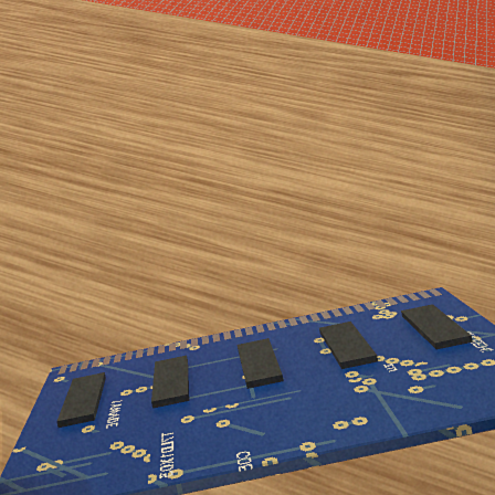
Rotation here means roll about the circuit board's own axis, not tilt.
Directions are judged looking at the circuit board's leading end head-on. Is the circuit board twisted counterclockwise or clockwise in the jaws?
Clockwise
